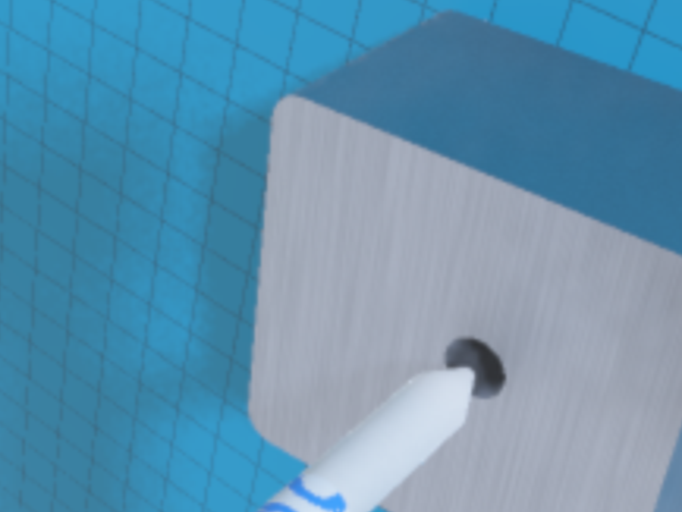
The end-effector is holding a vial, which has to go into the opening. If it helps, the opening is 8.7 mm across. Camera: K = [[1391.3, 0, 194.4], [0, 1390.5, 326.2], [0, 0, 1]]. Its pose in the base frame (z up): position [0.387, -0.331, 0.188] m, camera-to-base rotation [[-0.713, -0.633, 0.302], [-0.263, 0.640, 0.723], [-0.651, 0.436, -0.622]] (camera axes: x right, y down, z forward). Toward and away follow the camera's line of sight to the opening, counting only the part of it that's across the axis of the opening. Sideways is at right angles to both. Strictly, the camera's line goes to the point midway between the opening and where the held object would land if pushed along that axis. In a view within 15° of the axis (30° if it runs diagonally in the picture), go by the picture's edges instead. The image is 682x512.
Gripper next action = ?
It's lined up and straight, so push it straight in.
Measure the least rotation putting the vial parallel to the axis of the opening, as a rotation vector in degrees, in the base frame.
[-1, 1, 0]
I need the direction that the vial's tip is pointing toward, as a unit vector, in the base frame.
[0.02, 0.02, -1.00]
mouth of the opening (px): [474, 368]
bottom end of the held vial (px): [467, 374]
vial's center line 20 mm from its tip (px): [378, 453]
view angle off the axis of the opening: 43.5 deg
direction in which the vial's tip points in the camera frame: [0.63, -0.43, 0.64]
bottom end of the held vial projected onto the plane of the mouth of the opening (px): [474, 368]
